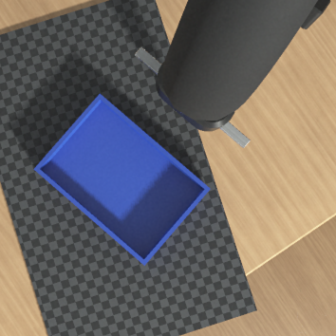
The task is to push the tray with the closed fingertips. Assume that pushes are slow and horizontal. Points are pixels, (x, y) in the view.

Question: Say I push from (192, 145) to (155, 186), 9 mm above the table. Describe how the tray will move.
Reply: It slides, and turns clockwise by about 15° (seen from above).
